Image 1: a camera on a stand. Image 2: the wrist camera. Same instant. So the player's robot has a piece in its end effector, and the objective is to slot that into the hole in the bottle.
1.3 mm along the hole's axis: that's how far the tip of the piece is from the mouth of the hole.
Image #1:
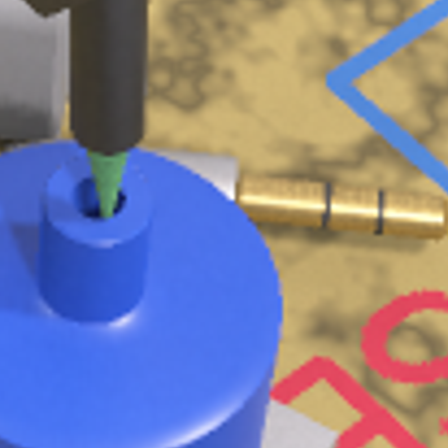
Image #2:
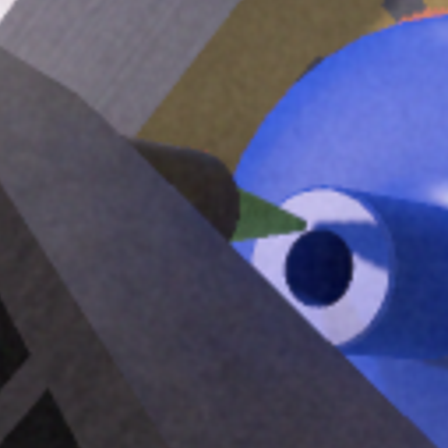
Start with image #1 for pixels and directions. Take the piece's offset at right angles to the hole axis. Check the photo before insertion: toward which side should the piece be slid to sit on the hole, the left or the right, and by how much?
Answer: The left, 1 mm
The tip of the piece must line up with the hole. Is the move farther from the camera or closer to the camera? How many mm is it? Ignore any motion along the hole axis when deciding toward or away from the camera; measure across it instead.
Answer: Farther, 3 mm
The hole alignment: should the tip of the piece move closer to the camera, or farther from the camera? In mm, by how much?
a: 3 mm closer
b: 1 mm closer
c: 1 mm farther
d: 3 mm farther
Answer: d
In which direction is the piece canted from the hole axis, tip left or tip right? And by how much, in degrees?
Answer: Right, 3°
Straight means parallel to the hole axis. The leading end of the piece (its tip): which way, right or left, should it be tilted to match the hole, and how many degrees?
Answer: Left, 3°
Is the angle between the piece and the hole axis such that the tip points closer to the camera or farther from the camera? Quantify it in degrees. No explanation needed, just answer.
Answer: 0°
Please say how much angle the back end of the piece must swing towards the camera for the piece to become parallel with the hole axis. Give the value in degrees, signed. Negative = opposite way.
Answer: 0
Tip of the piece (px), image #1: (107, 214)
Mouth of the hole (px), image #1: (98, 197)
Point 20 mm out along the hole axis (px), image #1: (108, 92)
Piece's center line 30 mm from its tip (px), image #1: (108, 50)
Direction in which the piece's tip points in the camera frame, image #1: [0.08, 0.69, 0.72]
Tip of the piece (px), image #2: (300, 224)
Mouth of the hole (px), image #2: (318, 268)
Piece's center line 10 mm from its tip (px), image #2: (235, 215)
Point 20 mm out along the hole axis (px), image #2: (172, 249)
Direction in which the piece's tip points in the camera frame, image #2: [0.65, 0.12, 0.75]
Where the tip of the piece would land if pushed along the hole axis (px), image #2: (308, 226)
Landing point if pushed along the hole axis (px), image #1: (106, 221)
